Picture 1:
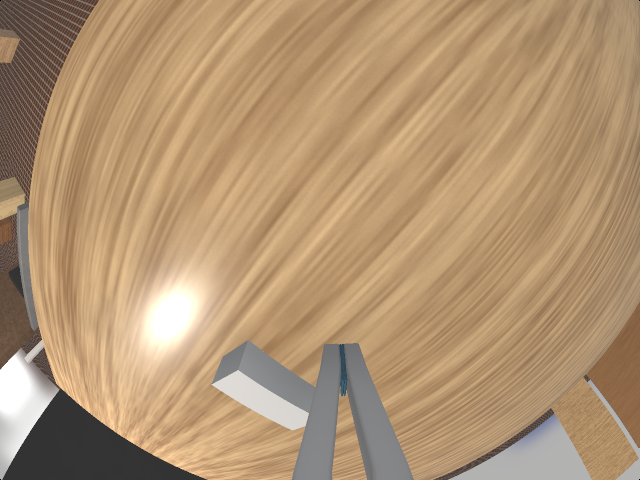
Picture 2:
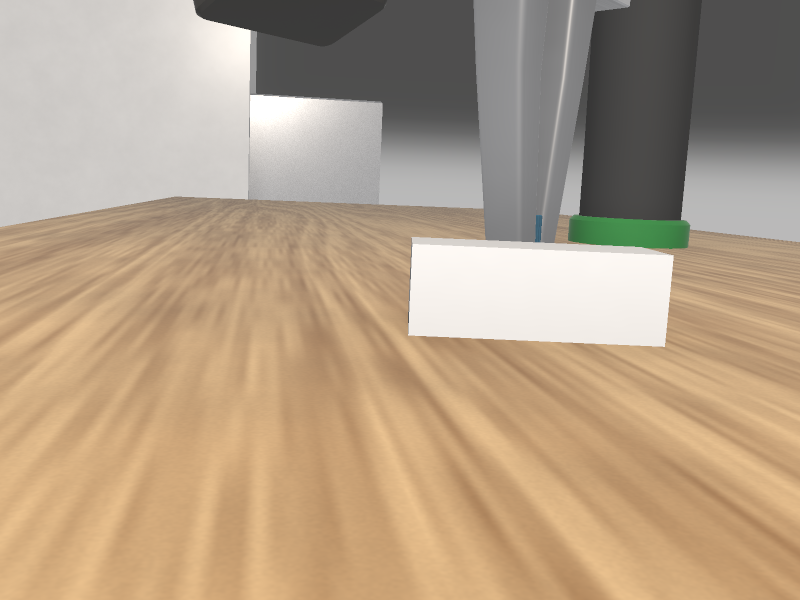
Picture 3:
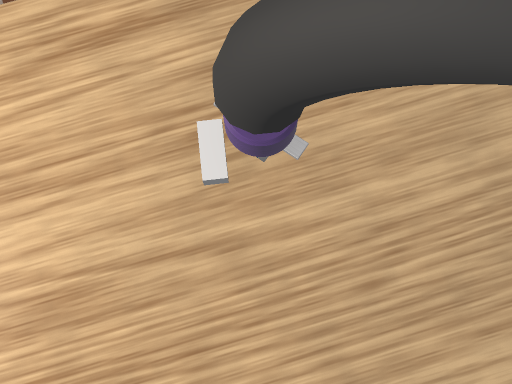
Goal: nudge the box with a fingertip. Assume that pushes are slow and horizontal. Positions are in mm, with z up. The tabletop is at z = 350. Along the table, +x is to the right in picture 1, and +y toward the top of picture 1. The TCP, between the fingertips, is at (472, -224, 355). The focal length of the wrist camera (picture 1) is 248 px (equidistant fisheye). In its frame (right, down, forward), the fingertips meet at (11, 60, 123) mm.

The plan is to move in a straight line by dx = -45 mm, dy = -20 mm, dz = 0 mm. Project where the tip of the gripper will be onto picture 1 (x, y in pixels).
(262, 372)

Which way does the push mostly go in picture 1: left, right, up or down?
left

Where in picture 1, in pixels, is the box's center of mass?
(271, 390)

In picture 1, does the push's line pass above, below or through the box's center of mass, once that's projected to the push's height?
Above it

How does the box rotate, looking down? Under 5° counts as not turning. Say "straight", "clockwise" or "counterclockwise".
counterclockwise
